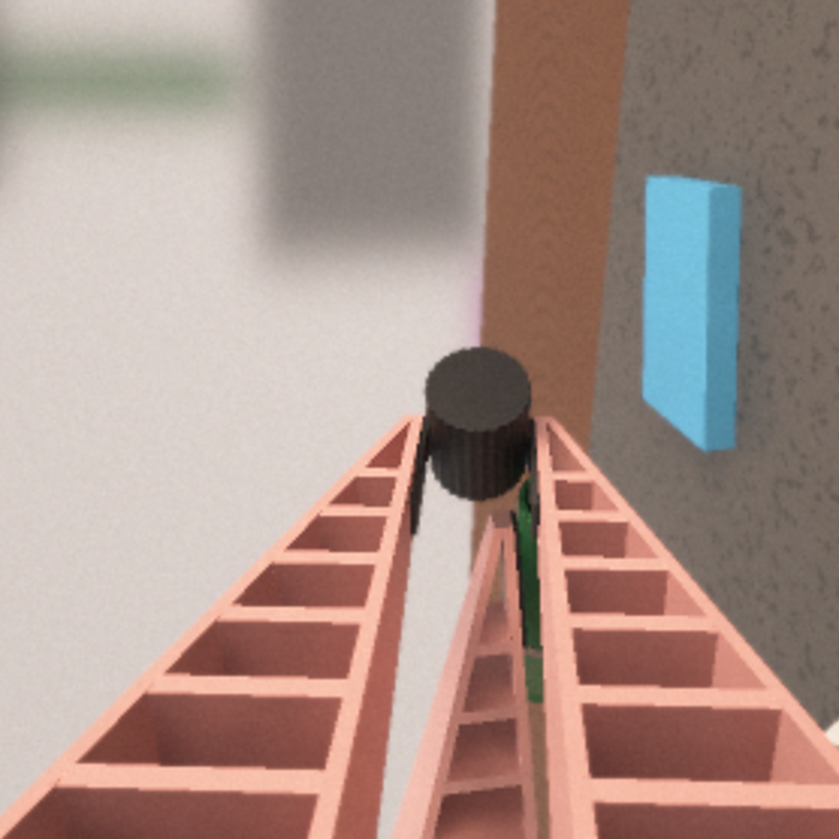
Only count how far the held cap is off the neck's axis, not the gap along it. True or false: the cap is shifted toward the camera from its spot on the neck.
False

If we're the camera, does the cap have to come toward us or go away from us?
toward us

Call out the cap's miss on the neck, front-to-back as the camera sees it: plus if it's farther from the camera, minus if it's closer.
+7 mm

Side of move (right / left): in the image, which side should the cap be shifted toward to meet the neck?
Right
